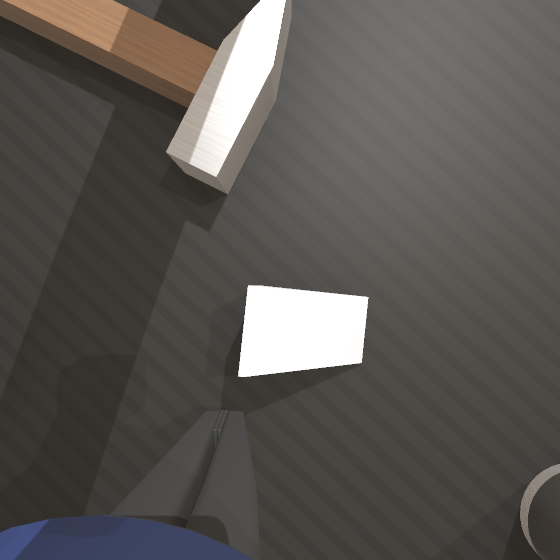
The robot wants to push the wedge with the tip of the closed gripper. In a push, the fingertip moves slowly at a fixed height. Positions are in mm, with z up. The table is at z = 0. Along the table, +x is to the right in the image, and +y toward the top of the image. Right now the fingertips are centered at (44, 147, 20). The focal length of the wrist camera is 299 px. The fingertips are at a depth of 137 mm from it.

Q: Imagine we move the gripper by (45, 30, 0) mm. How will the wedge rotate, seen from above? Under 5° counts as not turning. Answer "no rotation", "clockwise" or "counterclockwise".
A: counterclockwise
